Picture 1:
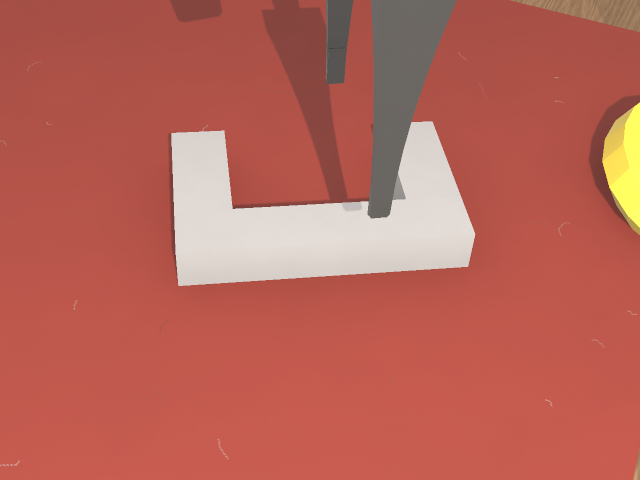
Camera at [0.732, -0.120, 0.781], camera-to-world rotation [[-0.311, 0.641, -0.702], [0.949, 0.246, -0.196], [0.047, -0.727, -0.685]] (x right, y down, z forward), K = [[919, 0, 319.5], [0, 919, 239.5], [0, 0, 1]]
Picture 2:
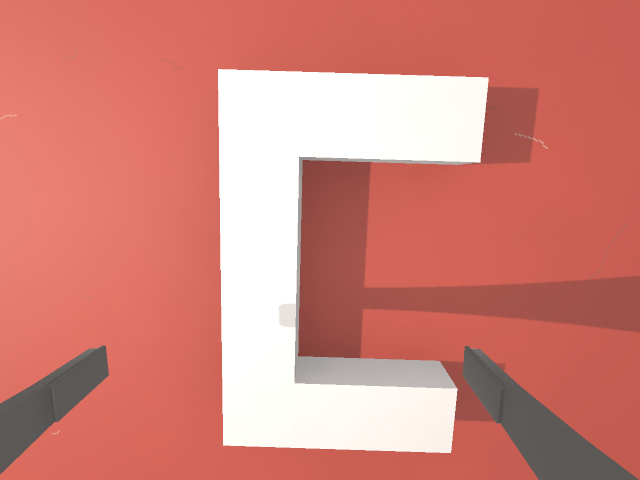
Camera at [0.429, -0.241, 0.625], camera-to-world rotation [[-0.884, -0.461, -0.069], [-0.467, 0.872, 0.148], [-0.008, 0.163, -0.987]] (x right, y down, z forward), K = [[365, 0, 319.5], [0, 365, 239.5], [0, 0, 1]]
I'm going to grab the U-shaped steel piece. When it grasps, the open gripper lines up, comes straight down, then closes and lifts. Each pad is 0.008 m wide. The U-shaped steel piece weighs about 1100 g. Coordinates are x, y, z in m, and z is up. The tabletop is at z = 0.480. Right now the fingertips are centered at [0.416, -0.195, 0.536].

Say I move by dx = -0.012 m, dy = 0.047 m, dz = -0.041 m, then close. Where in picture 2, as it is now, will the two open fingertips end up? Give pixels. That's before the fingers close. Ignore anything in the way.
[152, 419] and [387, 420]

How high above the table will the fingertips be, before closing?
0.014 m

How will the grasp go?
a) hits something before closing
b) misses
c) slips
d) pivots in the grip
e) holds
a

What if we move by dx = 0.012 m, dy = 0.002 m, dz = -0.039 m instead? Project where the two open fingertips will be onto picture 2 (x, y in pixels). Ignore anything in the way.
[135, 297] and [390, 298]

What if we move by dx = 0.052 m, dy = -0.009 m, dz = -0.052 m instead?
[71, 217] and [309, 216]
